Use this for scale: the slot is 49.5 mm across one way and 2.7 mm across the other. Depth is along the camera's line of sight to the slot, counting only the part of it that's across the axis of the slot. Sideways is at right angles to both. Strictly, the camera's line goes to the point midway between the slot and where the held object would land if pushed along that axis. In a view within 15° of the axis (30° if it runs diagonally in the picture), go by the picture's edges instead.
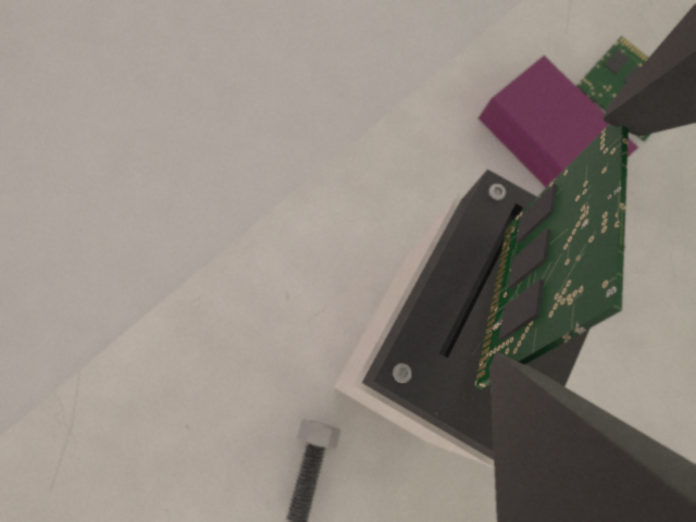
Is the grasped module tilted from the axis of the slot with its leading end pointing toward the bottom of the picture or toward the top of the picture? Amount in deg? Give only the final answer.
down, 8°

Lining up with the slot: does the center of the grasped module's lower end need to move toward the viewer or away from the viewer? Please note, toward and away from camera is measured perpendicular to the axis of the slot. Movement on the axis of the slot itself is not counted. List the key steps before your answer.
Leading end at (494, 300), slot at (483, 277)
Gap along the axis ≈ 11.7 mm
Pushed straight in, it lands at (479, 307)
Its miss has a component of 18.5 px toward the viewer
Scale that way ≈ 3.44 px/mm
Offset = 18.5 / 3.44 = 5.4 mm
=> away

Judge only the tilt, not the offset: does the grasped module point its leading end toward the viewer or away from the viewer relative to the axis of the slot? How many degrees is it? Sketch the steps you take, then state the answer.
If it were straight, the grasped module would be seen about 23° from end-on
It's seen about 40° from end-on
Its rear end leans 40 - 23 = 17° away from the viewer, so its leading end points toward the viewer
=> toward, 17°

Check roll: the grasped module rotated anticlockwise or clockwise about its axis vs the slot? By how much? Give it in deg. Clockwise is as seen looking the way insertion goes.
anticlockwise, 8°

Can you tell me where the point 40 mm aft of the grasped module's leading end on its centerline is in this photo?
(601, 214)

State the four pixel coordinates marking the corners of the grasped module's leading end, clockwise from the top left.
(505, 228), (511, 231), (480, 387), (474, 384)

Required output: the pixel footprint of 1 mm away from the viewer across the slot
3.4

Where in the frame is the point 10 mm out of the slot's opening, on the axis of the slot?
(496, 269)

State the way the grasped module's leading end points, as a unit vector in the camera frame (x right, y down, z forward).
[-0.27, 0.48, 0.83]

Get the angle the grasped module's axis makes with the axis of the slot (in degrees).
19°
